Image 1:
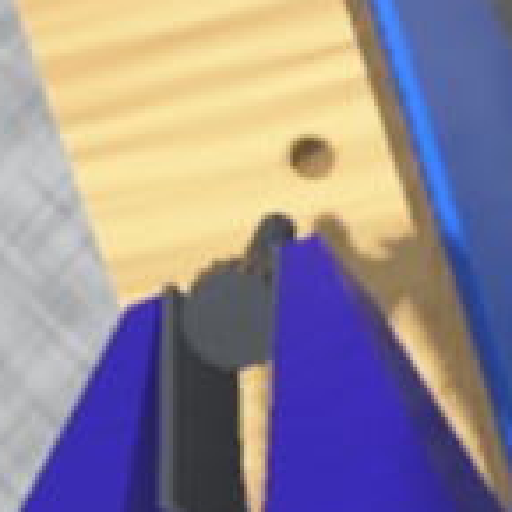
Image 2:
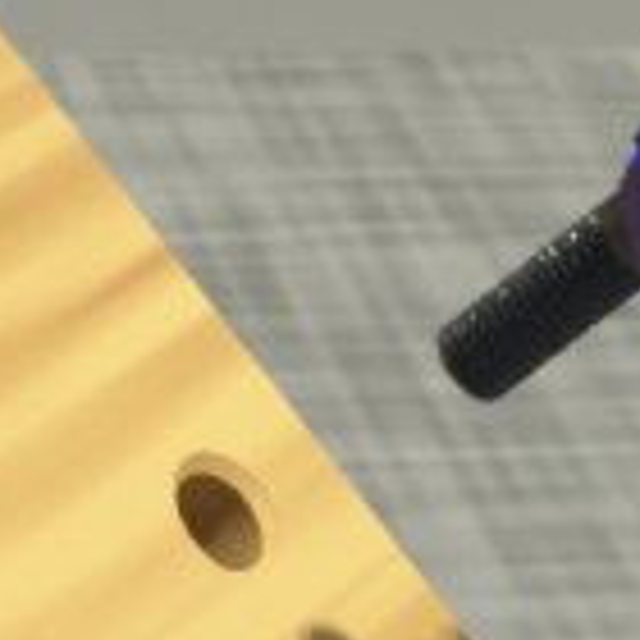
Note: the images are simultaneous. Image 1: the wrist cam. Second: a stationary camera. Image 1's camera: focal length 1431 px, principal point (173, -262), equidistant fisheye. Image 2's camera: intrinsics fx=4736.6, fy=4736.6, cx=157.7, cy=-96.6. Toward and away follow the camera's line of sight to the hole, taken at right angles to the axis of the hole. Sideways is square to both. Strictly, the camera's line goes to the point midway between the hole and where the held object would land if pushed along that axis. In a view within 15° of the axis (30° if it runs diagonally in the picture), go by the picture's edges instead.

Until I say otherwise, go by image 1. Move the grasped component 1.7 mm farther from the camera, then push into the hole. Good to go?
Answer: No. That move goes the wrong way. Move the grasped component 1.7 mm closer to the camera. Then slide it straight in.
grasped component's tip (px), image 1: (278, 229)
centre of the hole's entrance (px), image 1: (311, 161)
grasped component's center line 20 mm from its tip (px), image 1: (236, 316)
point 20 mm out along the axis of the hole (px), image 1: (279, 230)
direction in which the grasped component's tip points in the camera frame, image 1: [0.24, -0.05, 0.97]
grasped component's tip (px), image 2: (469, 363)
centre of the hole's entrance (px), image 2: (229, 514)
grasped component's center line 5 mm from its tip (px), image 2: (547, 303)
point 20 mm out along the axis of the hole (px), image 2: (523, 285)
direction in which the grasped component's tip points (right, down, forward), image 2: [-0.61, 0.56, 0.56]
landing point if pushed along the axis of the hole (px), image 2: (233, 546)
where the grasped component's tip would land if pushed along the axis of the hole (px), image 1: (303, 174)
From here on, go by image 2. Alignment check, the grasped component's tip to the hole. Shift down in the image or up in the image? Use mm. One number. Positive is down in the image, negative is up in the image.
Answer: -1.2
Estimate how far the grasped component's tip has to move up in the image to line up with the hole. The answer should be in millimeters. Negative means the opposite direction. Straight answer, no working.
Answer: 1.2
